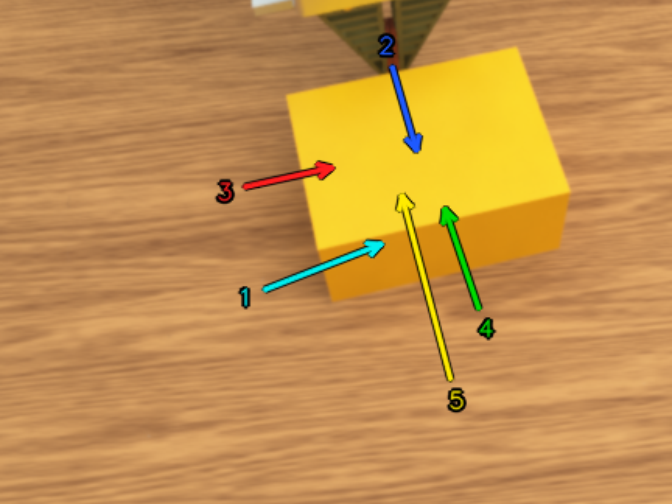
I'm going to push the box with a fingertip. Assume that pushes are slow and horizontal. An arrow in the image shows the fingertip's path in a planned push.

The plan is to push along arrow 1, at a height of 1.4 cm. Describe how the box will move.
It slides, and turns counterclockwise by about 15° (seen from above).
